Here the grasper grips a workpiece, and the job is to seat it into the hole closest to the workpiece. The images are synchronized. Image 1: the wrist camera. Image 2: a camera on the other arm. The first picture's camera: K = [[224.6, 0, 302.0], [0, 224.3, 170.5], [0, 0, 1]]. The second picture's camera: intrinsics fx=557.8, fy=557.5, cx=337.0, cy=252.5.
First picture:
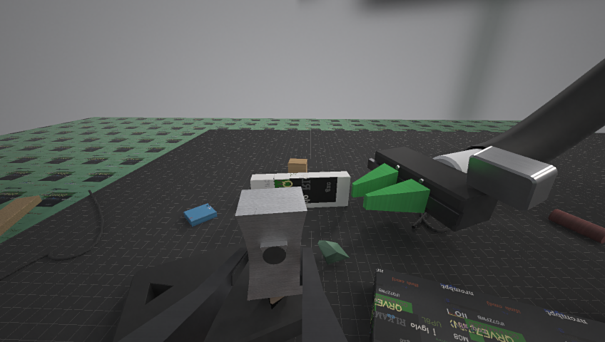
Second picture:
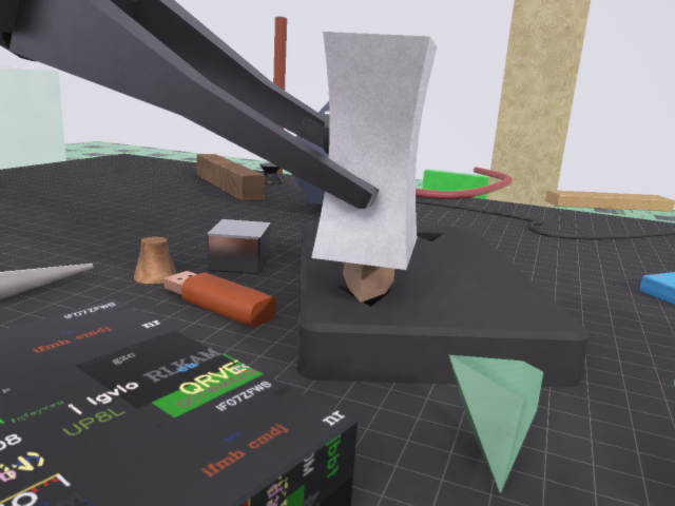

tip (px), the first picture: [277, 295]
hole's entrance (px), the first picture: [275, 294]
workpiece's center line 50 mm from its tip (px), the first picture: [274, 241]
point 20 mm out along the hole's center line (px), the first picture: [274, 274]
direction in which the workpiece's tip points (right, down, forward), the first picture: [0.00, 0.92, 0.40]
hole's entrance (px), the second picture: [367, 293]
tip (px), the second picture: [364, 294]
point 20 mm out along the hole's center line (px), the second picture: [371, 237]
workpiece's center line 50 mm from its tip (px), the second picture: [376, 145]
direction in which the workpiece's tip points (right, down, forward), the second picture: [-0.06, 0.96, 0.29]
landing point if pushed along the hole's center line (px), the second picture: [364, 294]
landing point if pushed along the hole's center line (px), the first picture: [277, 295]

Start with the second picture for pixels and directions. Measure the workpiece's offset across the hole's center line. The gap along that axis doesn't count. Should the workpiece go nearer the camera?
No

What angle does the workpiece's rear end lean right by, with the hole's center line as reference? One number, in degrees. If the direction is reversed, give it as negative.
0

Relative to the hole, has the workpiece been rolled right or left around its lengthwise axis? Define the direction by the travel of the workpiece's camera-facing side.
left
